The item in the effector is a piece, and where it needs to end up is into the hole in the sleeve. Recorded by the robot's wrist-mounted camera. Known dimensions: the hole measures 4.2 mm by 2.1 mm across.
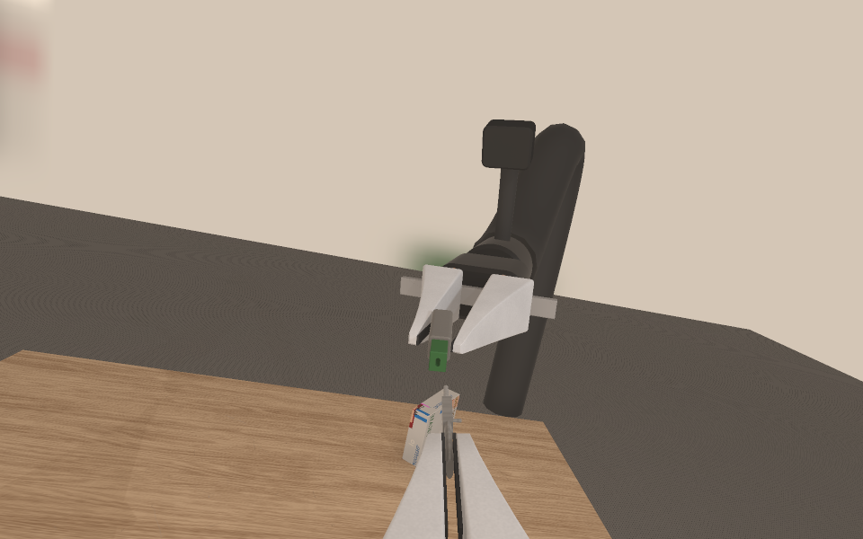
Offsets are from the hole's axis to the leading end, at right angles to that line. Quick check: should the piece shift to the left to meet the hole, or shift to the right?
It should shift to the left.

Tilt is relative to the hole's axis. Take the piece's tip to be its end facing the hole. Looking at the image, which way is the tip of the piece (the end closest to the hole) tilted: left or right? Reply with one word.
left

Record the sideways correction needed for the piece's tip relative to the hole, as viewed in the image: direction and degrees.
Right, 4°
